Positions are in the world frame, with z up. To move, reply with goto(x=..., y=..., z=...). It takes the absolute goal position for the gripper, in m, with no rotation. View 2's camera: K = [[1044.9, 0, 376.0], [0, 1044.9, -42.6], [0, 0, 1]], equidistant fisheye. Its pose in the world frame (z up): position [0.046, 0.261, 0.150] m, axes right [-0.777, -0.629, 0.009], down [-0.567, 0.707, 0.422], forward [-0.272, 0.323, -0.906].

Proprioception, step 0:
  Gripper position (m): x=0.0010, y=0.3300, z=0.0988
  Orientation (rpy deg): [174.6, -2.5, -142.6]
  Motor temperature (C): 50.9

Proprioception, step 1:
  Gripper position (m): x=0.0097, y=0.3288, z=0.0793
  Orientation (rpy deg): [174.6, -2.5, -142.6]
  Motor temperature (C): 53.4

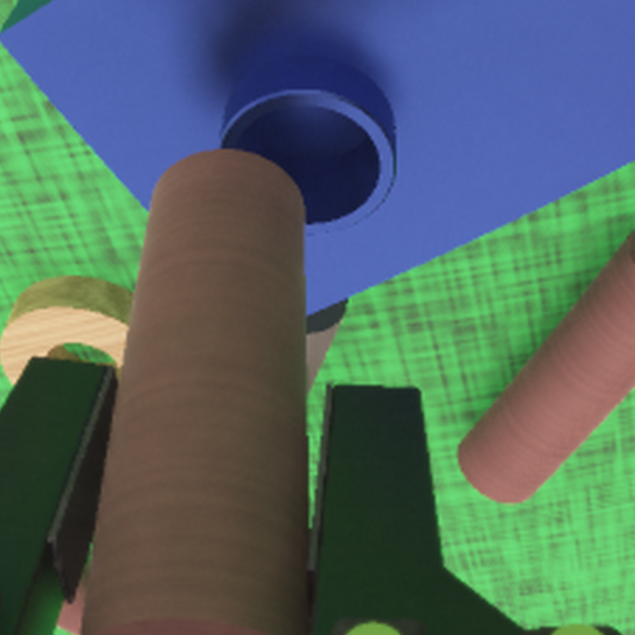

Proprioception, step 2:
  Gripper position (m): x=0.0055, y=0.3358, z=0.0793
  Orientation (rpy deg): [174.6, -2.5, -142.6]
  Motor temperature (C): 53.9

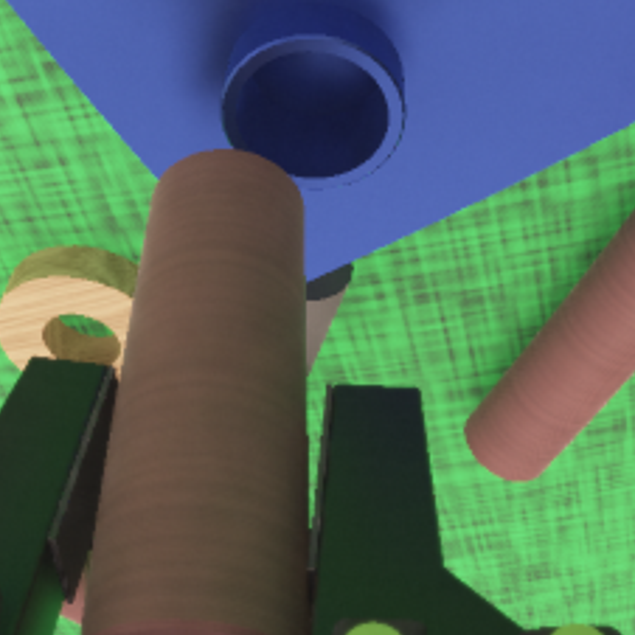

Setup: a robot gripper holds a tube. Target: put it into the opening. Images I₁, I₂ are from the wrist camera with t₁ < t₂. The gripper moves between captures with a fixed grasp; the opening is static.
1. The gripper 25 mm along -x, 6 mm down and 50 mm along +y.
goto(x=-0.0195, y=0.3858, z=0.0733)

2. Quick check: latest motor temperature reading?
53.9 C
